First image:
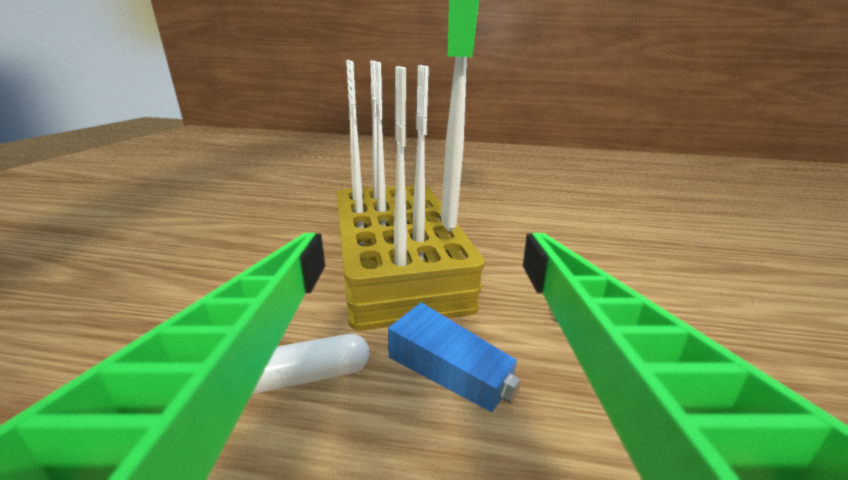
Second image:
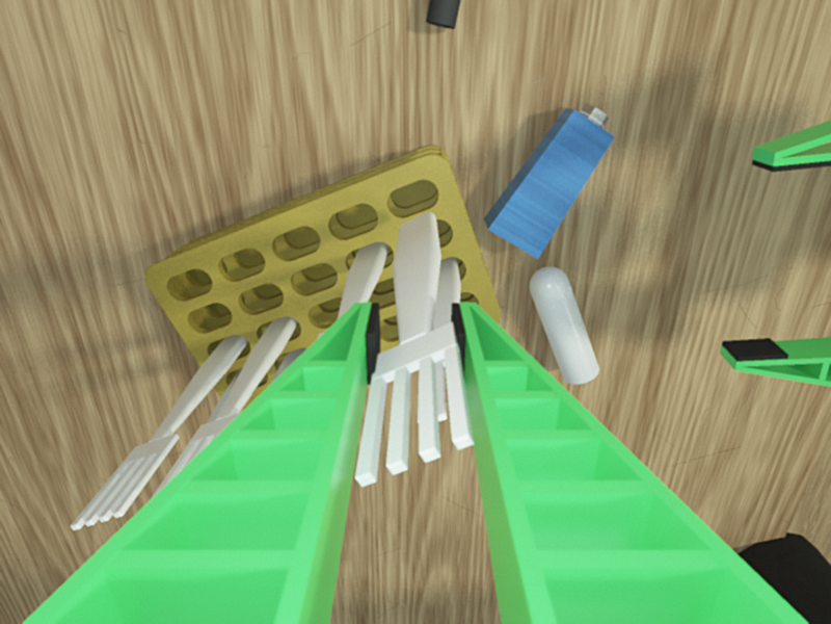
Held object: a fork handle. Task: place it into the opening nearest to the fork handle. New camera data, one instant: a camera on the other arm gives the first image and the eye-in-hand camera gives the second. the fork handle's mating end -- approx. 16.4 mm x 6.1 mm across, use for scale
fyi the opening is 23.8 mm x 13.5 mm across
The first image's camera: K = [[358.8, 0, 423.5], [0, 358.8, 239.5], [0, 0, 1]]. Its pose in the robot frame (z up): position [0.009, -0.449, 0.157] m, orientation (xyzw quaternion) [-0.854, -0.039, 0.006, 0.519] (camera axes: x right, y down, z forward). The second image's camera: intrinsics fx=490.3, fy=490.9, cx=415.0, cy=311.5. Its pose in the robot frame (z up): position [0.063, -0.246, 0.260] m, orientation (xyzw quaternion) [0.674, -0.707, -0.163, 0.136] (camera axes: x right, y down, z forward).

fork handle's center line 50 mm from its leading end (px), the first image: x=453, y=150
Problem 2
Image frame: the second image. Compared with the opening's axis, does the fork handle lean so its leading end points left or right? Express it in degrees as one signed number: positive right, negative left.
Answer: -1
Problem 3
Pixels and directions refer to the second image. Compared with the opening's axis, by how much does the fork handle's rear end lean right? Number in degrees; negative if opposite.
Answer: 1
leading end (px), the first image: x=448, y=227
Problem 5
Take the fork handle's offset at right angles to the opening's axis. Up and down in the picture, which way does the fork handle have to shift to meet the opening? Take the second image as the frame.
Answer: Up
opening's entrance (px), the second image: x=412, y=199
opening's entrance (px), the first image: x=455, y=251
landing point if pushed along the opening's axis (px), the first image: x=446, y=252
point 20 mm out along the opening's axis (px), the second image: x=411, y=209
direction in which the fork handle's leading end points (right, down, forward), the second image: [0.01, -0.41, 0.91]
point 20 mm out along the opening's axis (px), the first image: x=457, y=224
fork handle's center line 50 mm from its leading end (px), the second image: x=416, y=259
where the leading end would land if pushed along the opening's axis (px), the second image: x=418, y=212
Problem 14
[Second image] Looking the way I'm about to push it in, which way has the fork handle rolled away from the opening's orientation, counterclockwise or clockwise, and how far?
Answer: Counterclockwise, 5°.
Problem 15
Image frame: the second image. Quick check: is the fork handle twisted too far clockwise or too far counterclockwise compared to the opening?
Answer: counterclockwise
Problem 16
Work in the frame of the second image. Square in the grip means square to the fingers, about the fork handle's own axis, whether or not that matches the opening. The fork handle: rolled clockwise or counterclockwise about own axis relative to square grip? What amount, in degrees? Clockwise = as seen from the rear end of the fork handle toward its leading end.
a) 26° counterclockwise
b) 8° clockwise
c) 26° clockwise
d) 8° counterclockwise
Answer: a
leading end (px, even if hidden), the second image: x=417, y=222
